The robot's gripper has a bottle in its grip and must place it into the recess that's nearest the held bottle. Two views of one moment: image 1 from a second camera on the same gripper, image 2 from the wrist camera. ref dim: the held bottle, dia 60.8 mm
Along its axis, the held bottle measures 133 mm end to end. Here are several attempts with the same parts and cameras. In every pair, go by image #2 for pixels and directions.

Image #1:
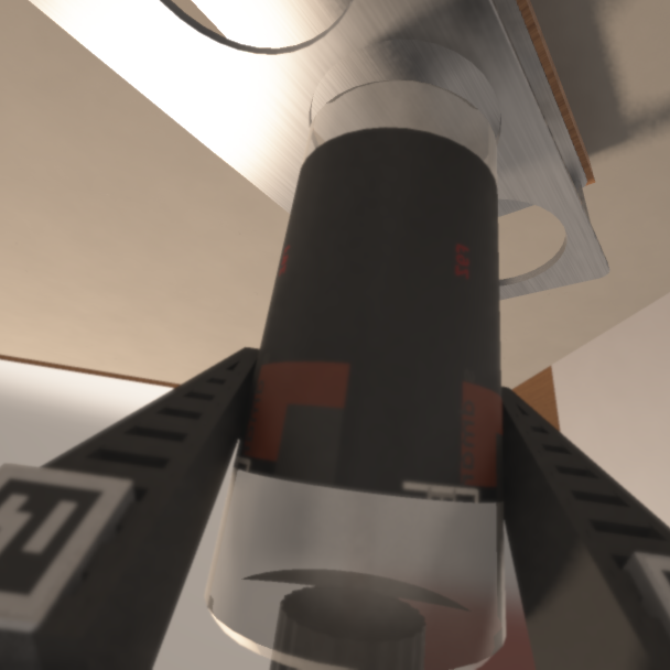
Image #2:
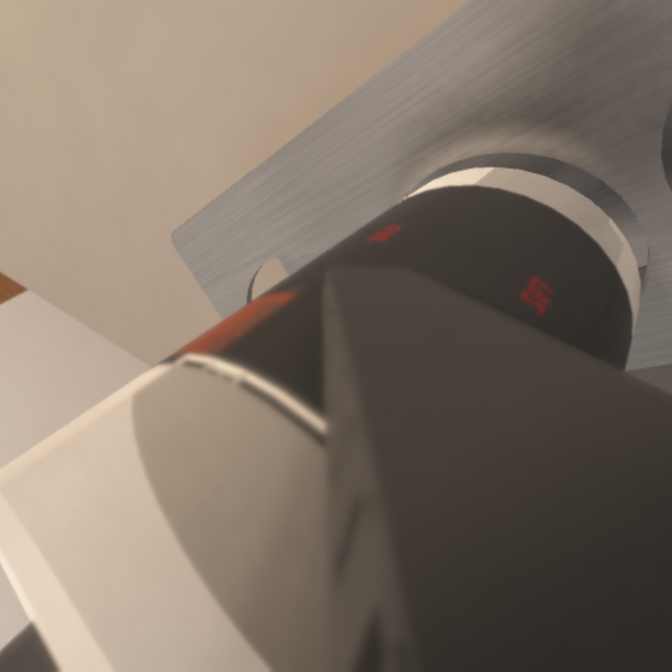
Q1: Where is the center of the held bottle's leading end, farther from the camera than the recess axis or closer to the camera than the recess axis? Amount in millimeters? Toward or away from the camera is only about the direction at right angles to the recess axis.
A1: closer, 0.1 mm
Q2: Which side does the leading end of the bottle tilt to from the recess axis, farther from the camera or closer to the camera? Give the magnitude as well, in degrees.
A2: closer, 0.6°

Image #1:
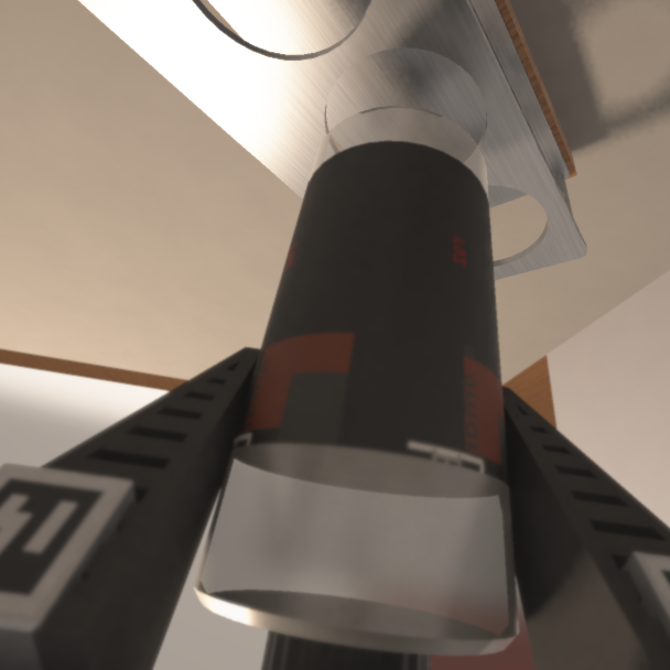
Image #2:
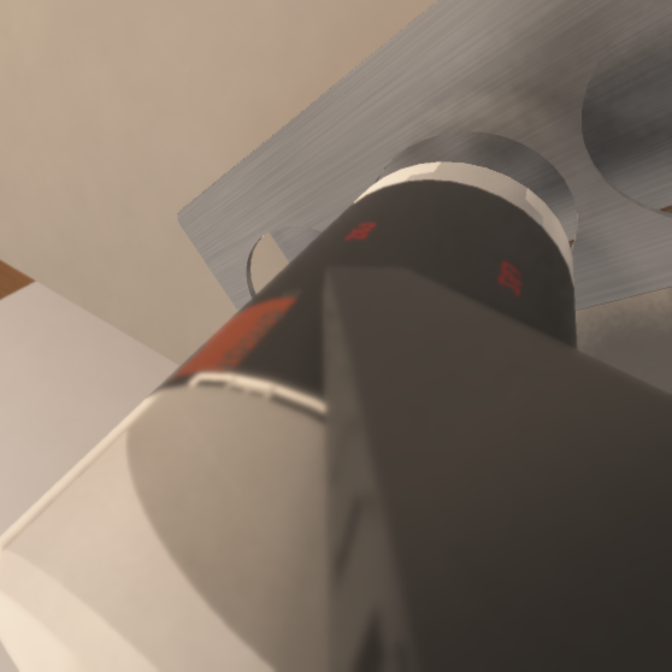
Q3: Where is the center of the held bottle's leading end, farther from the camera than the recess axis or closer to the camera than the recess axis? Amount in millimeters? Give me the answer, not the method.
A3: 0.0 mm
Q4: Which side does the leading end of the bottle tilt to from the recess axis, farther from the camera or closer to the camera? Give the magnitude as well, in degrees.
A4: 0.0°

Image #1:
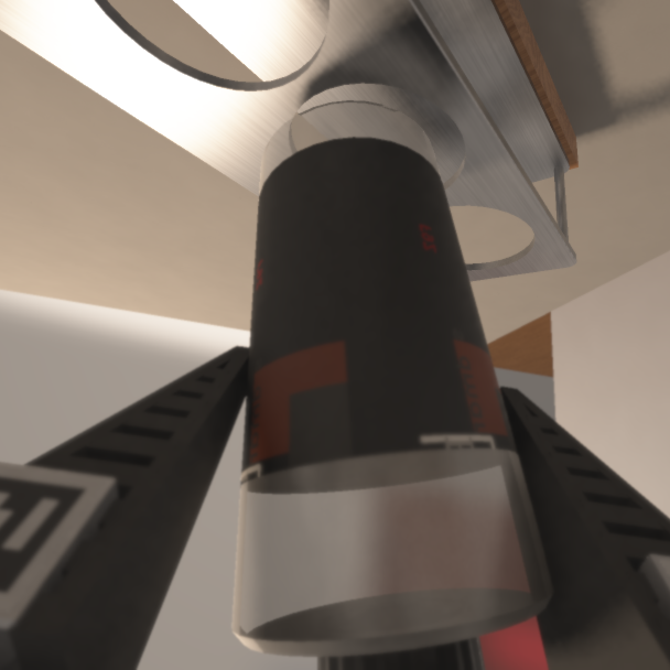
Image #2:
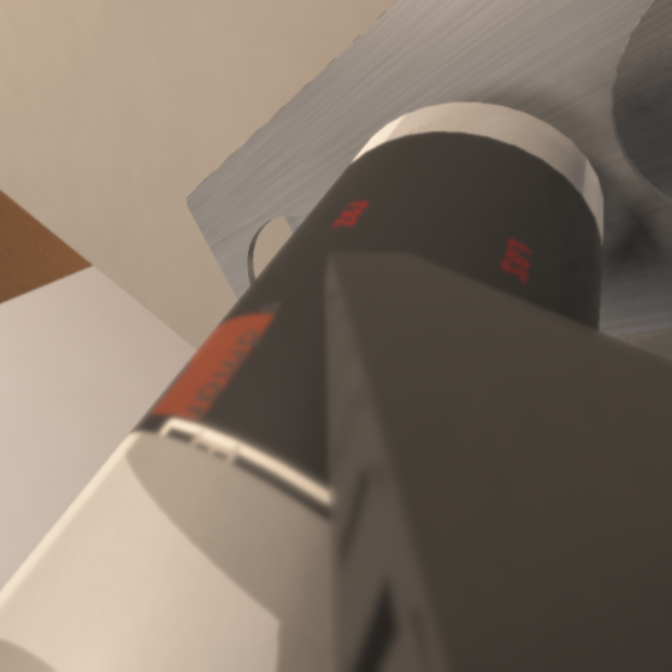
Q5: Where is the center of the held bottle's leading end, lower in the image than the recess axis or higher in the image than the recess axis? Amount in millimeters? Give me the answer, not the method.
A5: higher, 8.5 mm
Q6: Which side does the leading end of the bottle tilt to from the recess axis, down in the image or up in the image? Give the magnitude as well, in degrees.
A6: up, 12.9°
